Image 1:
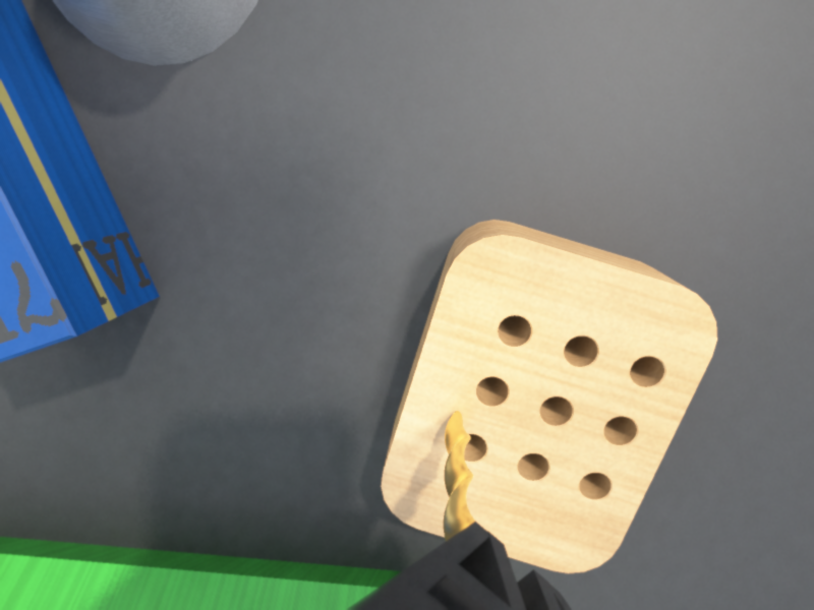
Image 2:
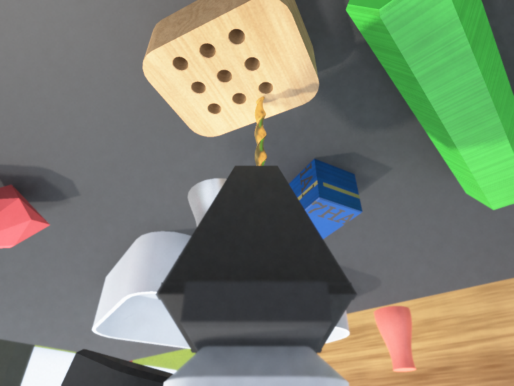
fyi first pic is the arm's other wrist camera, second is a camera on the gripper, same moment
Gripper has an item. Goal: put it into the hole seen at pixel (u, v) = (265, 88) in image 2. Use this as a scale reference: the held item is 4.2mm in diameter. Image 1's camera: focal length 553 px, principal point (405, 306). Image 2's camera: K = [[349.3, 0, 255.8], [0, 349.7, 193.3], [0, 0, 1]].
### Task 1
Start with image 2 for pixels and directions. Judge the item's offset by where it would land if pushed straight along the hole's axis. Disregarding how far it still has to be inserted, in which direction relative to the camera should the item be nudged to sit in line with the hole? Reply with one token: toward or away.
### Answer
toward
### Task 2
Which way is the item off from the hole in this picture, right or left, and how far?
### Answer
Left, 2.2 mm
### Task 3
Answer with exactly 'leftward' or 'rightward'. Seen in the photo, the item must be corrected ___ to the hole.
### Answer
rightward
